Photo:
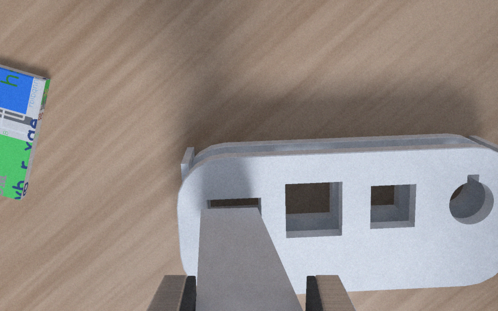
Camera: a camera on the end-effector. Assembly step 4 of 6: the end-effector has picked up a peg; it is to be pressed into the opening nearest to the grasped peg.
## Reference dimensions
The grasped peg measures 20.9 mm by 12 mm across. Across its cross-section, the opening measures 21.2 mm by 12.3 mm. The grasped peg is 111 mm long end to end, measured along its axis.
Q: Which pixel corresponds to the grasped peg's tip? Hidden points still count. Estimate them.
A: [229, 224]

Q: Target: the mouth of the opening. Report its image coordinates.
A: [234, 213]

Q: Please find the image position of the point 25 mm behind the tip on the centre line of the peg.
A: [232, 243]

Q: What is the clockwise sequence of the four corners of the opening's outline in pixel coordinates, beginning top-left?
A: [206, 199], [261, 197], [262, 227], [207, 229]

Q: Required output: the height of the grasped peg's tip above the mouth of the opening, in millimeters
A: 10 mm

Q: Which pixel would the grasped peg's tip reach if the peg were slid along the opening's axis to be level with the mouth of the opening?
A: [229, 215]

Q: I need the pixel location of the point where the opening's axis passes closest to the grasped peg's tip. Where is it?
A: [234, 222]

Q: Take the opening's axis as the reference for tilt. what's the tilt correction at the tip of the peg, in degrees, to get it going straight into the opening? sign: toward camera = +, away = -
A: +7°

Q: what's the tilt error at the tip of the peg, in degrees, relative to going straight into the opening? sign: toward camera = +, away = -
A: -7°

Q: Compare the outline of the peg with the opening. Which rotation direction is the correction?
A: Counterclockwise

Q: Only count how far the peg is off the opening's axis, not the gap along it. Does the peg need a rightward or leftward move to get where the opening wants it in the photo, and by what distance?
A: Rightward, 2 mm

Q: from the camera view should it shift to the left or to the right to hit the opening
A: to the right
